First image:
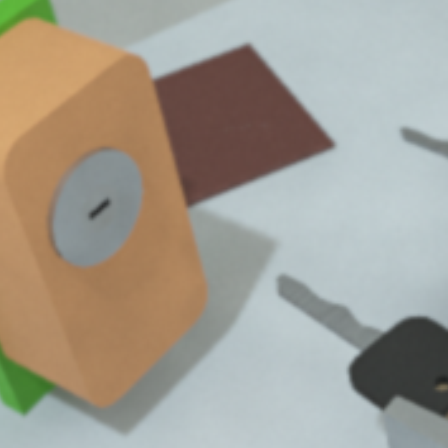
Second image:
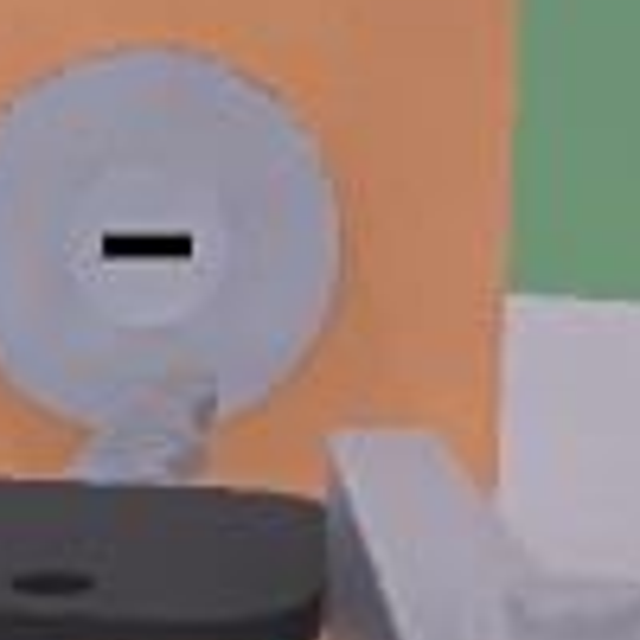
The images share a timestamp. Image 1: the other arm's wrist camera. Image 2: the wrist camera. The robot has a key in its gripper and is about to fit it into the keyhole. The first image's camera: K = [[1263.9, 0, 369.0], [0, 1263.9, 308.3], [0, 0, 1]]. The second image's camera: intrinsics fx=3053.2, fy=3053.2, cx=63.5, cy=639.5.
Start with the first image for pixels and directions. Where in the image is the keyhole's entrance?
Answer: (99, 208)
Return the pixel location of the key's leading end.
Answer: (280, 278)
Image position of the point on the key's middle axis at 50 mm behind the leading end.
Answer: (438, 384)
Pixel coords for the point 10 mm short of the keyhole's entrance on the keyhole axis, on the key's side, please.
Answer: (128, 221)
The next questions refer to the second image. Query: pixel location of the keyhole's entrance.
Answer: (146, 246)
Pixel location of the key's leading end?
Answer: (200, 382)
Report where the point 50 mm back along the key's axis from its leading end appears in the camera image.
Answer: (57, 606)
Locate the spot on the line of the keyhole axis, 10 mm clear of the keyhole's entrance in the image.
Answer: (149, 268)
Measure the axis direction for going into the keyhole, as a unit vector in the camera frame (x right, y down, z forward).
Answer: [0.00, -0.30, 0.96]
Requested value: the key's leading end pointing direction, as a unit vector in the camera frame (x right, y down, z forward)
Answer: [0.18, -0.29, 0.94]
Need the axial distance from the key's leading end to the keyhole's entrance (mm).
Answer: 57 mm
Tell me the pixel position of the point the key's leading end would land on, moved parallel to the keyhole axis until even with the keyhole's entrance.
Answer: (170, 229)
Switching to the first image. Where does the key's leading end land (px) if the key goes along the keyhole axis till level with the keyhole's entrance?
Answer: (103, 200)
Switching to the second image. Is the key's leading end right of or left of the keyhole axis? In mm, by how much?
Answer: Right, 2 mm
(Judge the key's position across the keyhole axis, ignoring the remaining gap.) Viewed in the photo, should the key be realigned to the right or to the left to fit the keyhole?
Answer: Left
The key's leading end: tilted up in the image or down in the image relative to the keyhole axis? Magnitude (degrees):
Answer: 0 degrees
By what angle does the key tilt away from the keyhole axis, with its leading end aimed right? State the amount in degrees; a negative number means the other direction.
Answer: 10
